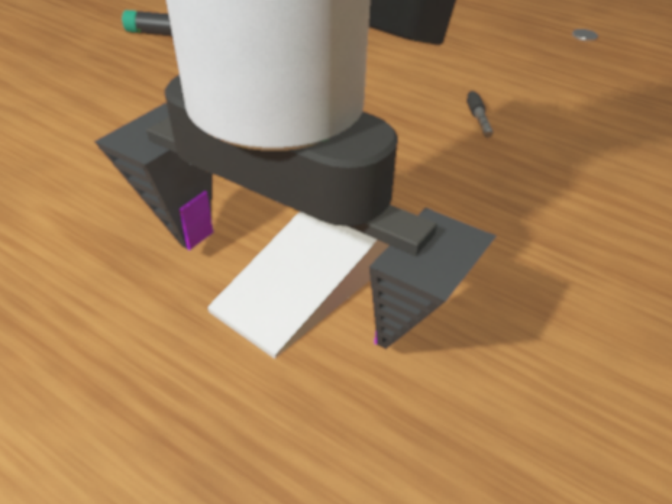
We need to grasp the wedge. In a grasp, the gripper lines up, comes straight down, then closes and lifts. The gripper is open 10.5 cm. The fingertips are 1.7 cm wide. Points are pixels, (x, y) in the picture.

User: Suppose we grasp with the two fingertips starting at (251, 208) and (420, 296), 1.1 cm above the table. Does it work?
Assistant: Yes
